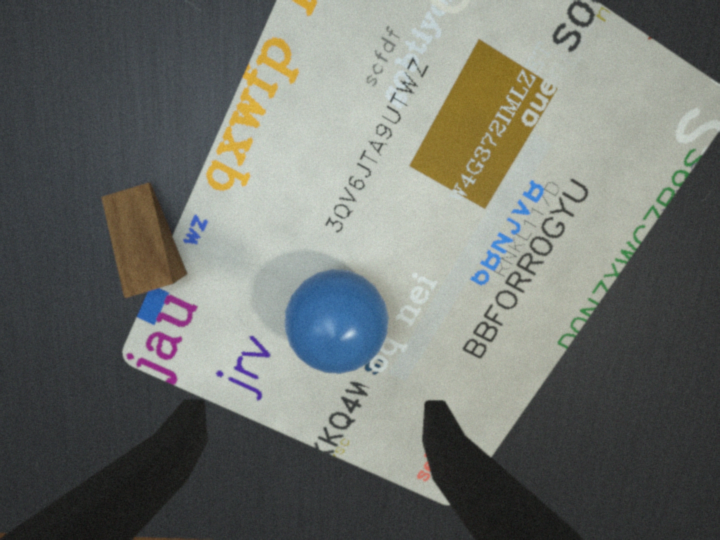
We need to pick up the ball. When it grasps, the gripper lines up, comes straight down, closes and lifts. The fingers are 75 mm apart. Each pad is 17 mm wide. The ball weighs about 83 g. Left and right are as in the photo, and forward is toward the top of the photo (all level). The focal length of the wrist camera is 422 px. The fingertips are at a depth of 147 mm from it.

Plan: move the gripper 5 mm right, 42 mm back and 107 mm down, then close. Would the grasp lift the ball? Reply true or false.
false

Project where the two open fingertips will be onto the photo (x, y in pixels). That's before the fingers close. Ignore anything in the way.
(277, 378) and (399, 379)

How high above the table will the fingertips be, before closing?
43 mm
